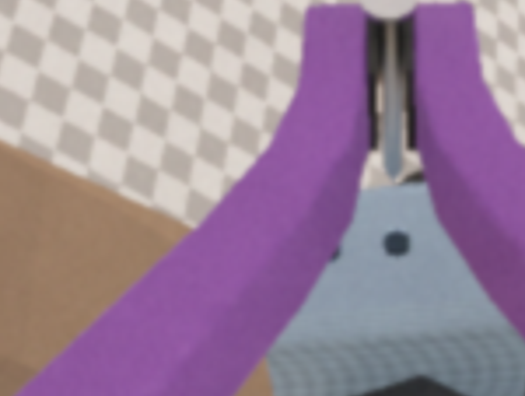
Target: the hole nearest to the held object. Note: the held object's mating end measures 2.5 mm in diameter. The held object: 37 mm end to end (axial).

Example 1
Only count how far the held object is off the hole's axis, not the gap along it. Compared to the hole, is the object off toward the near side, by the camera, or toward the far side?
Toward the far side, 2.1 mm.
